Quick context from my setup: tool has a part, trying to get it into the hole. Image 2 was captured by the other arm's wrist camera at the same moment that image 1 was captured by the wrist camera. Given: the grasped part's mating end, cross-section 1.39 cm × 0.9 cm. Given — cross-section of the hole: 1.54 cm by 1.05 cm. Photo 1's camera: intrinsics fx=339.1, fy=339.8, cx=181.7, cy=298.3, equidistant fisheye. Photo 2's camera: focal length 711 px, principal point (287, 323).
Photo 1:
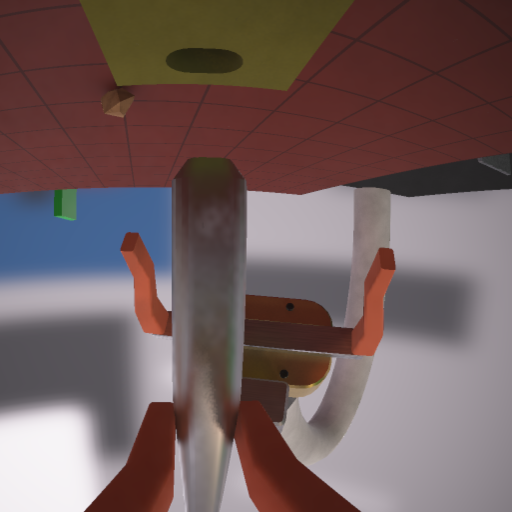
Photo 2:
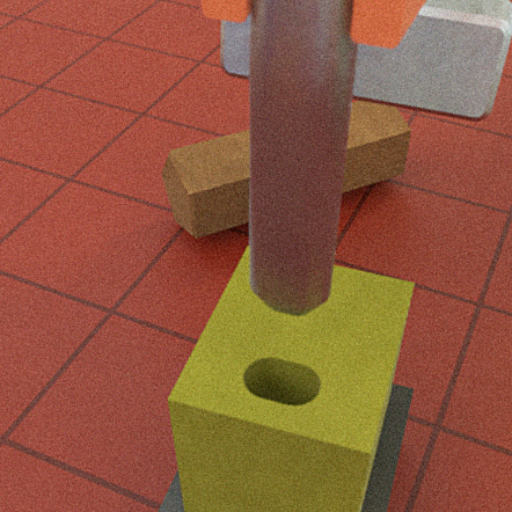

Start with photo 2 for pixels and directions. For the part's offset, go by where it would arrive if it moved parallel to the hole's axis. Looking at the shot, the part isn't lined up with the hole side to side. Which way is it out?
Right
